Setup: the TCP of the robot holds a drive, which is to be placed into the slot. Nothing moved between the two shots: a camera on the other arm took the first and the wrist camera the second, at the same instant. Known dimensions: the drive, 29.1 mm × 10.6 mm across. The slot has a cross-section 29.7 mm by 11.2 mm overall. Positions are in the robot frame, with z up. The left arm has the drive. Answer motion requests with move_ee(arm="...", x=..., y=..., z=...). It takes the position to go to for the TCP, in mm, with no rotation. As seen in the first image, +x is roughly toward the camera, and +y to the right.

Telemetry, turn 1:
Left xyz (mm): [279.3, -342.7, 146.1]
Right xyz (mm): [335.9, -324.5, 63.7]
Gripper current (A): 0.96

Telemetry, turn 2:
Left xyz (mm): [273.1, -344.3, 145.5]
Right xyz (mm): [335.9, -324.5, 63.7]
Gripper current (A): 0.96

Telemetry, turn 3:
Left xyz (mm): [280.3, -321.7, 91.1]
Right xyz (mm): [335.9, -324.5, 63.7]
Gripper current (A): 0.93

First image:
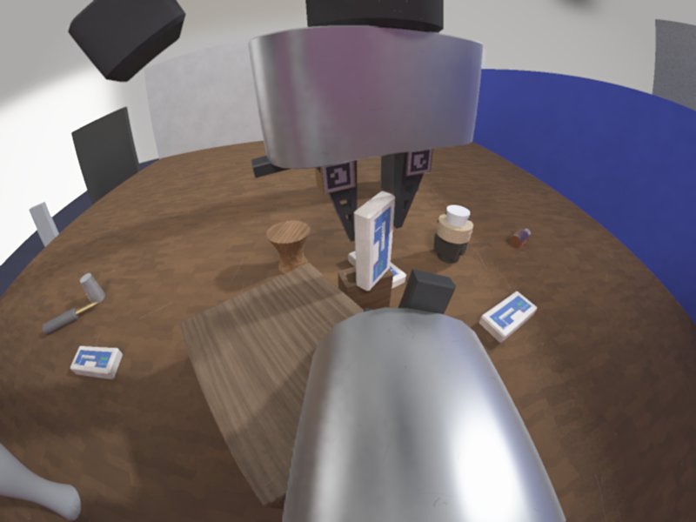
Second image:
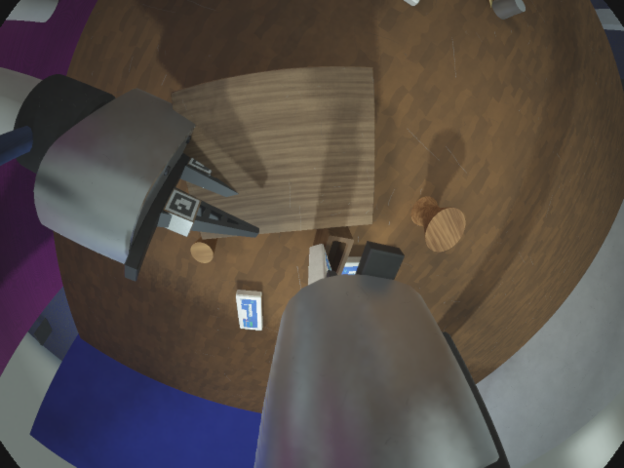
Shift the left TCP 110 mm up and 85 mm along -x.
move_ee(arm="left", x=195.3, y=-321.7, z=201.1)
